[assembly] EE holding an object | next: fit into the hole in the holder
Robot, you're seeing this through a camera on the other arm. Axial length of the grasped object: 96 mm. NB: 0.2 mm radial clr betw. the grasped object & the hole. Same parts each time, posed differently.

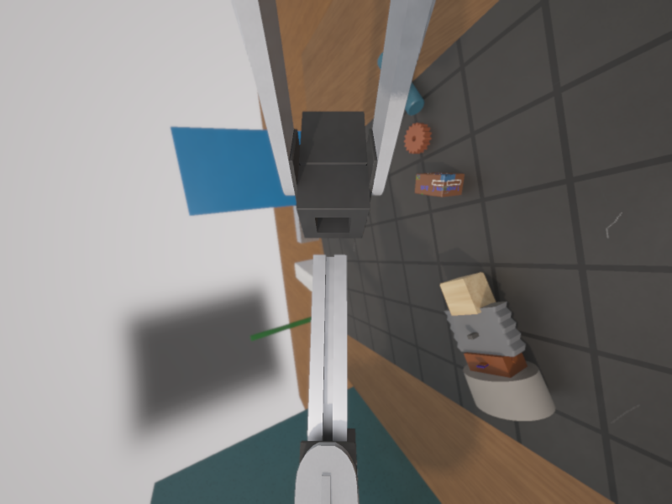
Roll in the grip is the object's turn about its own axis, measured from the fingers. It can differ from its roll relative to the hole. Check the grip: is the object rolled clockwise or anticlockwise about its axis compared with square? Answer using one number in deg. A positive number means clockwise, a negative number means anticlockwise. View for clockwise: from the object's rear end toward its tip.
3.3
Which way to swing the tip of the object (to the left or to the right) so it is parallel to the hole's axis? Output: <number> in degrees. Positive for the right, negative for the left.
-0.6
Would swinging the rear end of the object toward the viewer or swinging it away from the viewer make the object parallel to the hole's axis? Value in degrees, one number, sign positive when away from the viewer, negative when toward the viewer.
-7.8
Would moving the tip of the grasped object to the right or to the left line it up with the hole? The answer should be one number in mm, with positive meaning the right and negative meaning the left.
1
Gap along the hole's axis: 11 mm

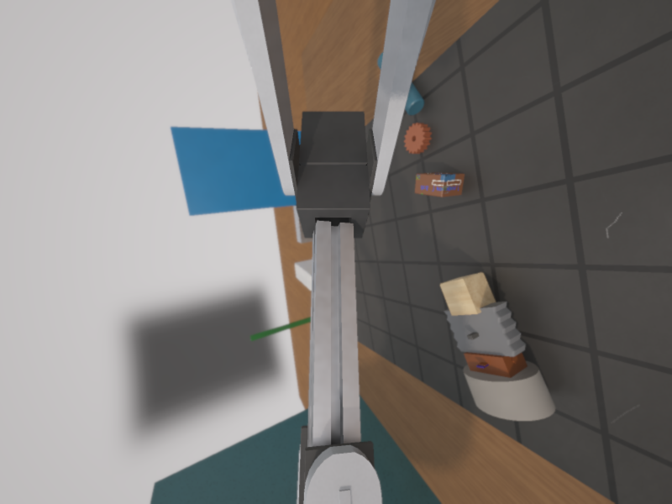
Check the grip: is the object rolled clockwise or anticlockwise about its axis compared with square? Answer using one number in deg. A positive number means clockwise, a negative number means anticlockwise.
0.0
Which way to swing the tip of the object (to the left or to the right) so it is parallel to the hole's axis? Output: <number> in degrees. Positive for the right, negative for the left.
0.2
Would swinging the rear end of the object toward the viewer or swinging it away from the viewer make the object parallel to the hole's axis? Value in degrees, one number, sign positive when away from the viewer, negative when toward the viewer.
-2.4
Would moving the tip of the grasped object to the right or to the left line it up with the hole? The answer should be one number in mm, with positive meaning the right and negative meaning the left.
1
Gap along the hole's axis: 2 mm

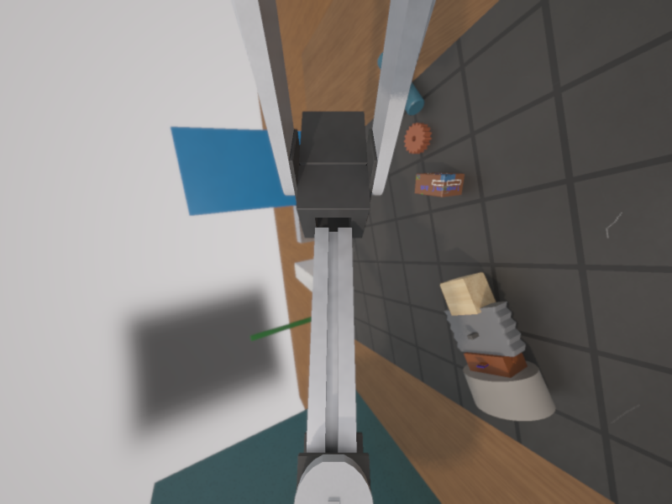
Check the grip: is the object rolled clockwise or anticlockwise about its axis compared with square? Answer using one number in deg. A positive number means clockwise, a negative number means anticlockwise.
0.0
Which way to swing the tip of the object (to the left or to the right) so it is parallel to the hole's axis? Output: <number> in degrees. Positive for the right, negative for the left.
-0.5
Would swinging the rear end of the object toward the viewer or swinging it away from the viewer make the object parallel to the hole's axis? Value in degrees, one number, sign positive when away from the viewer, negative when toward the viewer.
-0.5
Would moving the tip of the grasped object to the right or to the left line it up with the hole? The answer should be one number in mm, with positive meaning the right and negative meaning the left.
0
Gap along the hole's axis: 4 mm

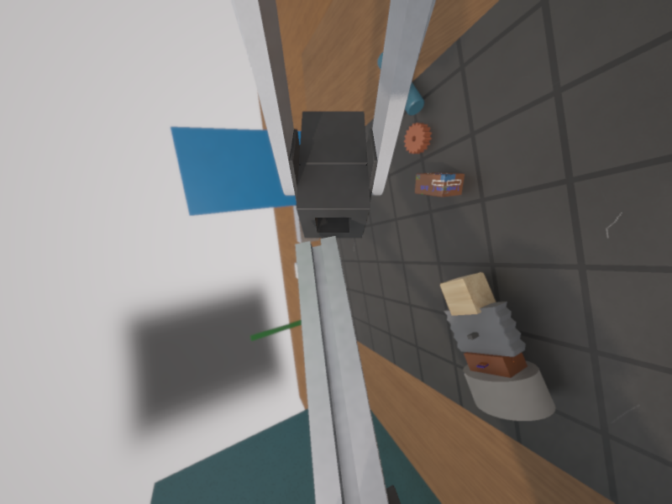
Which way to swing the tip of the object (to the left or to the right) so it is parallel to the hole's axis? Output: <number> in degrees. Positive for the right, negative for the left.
8.4
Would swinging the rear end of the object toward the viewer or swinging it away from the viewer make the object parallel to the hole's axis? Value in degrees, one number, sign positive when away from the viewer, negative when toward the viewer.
12.4
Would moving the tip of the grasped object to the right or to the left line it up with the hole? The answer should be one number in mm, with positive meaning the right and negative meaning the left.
6
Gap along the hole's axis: 15 mm

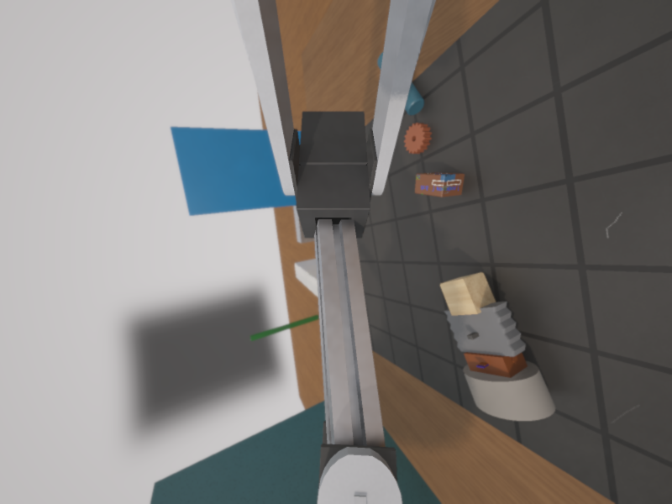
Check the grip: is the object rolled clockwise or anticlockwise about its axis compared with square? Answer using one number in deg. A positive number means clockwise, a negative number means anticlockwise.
11.1
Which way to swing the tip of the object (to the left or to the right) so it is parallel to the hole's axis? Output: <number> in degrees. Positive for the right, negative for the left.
5.0
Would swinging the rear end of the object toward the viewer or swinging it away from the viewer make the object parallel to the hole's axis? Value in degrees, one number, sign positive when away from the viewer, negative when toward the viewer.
2.2
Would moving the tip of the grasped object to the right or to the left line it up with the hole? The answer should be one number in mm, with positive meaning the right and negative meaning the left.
0
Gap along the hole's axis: 1 mm

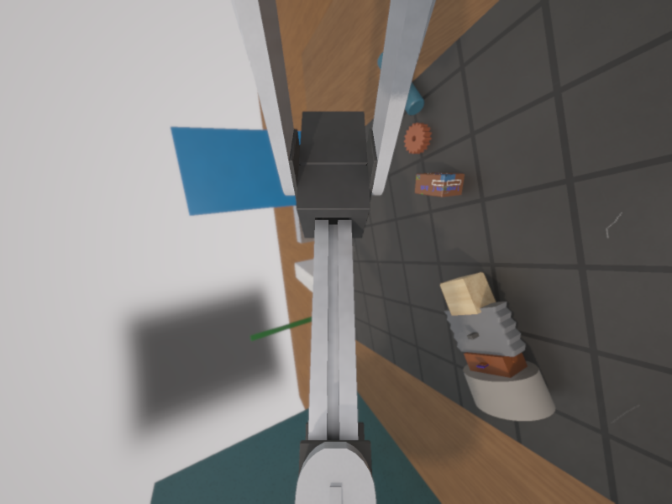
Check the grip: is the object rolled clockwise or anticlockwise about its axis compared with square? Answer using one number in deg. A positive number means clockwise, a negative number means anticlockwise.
0.0
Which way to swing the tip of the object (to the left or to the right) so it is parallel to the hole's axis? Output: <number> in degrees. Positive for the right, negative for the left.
0.0
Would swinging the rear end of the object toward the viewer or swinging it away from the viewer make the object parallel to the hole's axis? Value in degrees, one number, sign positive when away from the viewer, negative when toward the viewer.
0.0
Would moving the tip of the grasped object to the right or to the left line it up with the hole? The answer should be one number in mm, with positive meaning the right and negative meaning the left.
0
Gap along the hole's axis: 1 mm

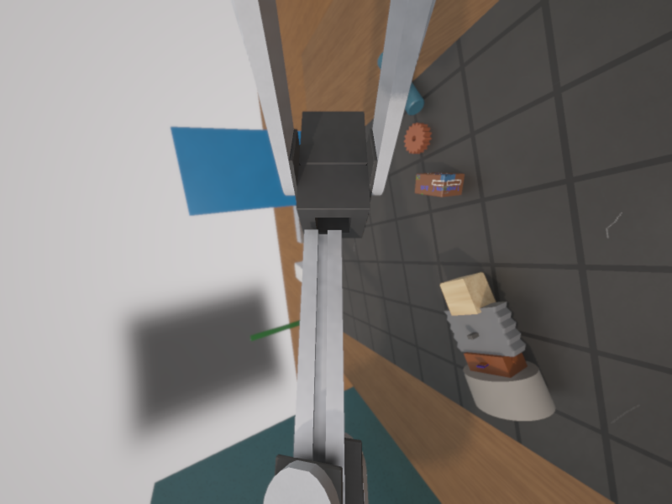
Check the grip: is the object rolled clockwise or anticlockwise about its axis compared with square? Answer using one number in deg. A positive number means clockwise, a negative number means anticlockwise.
22.0
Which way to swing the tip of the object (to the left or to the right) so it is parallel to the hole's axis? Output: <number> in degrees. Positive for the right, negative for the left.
0.0
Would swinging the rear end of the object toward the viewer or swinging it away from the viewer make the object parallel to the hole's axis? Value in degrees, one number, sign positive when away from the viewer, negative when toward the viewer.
0.0
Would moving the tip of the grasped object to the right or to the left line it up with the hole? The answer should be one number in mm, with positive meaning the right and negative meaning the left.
4
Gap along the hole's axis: 6 mm

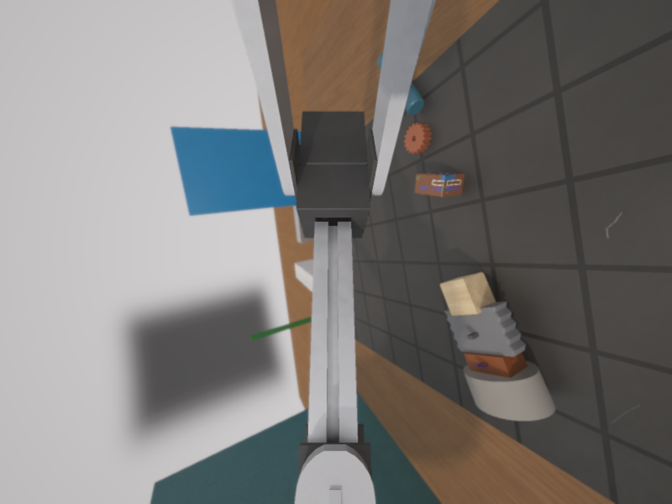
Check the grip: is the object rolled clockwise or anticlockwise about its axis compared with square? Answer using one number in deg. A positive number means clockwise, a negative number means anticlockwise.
0.0
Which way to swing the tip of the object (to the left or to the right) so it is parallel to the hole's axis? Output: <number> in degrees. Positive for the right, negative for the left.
0.0
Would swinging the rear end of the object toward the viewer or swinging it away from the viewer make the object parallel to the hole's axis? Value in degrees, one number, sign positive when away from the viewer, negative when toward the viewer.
0.0
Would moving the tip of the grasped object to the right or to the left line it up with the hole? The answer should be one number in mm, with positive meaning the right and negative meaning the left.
0
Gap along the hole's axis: 2 mm
